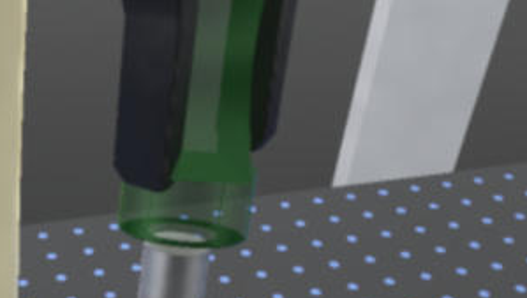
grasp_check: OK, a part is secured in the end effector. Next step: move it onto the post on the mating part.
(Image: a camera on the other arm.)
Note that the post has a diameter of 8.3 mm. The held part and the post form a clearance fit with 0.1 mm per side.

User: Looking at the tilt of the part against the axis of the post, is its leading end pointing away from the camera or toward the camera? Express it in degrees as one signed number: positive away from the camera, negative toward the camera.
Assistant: -6
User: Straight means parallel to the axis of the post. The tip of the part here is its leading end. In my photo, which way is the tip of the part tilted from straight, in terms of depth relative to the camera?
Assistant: Toward the camera
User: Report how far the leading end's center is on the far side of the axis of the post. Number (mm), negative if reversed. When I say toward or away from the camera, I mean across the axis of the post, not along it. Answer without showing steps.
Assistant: -2.8
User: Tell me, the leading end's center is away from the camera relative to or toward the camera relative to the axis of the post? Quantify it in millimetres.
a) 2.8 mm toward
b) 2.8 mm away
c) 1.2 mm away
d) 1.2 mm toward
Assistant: a
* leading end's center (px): (181, 232)
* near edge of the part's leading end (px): (179, 248)
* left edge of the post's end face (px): (144, 240)
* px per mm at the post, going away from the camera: 2.7
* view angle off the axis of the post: 70°
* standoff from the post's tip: 2.5 mm
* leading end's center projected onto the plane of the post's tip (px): (179, 251)
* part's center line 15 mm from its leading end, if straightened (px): (197, 107)
